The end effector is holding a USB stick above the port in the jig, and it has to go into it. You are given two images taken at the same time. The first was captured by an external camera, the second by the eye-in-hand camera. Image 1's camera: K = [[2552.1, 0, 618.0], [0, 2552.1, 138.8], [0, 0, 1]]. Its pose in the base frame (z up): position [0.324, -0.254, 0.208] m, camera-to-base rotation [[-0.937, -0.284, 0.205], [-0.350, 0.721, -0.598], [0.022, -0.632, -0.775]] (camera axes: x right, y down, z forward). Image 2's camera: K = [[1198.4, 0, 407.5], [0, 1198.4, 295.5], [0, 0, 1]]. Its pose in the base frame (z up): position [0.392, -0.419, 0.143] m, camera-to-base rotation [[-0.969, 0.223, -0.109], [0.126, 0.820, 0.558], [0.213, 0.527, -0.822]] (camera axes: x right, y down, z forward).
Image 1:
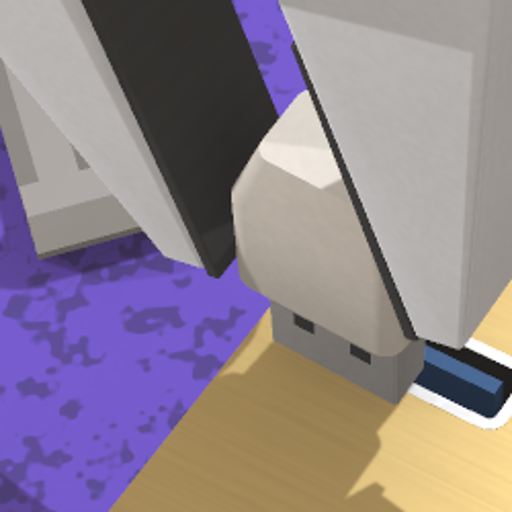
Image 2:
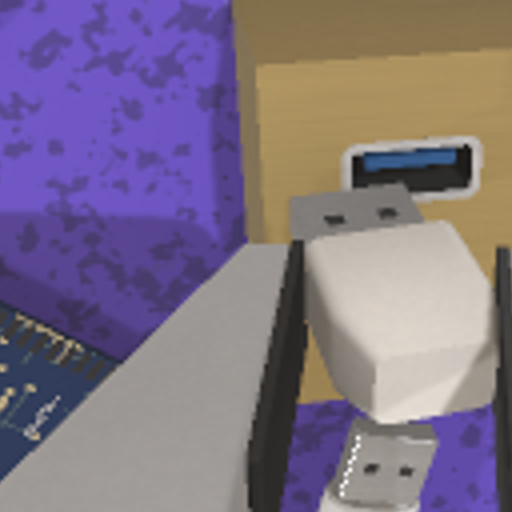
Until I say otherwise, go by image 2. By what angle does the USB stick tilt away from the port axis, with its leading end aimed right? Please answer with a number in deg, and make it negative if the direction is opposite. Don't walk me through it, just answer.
-4
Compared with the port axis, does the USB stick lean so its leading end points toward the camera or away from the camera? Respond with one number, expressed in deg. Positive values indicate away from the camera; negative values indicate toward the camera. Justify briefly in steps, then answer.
If it were straight, the USB stick would be seen about 30° from end-on
It's seen about 34° from end-on
Its rear end leans 34 - 30 = 4° away from the camera, so its leading end points toward the camera
So: -4
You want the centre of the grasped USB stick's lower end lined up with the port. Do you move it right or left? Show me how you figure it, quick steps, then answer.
Leading end at (346, 207), port at (412, 171)
Gap along the axis ≈ 0.7 mm
Pushed straight in, it lands at (345, 204)
Its miss has a component of 74.1 px left
Scale that way ≈ 9.67 px/mm
Offset = 74.1 / 9.67 = 7.7 mm
So: Right
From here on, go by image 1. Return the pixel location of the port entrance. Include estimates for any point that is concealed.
(442, 366)
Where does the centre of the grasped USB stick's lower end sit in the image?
(348, 353)
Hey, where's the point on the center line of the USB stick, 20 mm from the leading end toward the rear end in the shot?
(344, 221)
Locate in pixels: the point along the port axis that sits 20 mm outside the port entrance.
(433, 217)
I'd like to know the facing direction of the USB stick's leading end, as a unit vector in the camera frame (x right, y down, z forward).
[-0.07, 0.56, 0.82]
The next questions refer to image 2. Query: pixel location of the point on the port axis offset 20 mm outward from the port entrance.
(460, 270)
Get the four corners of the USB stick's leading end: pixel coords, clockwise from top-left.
(288, 196), (403, 181), (402, 218), (290, 234)
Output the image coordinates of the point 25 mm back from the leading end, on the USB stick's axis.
(420, 351)
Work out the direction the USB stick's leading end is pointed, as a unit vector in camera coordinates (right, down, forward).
[-0.29, -0.56, 0.78]
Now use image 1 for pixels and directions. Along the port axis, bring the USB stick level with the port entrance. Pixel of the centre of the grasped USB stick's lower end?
(348, 358)
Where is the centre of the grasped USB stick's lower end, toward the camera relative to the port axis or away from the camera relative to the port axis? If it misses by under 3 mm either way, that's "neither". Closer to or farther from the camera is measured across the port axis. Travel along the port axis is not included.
neither
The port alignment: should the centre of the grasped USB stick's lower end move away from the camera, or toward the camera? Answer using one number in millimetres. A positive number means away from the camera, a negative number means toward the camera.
-1.6
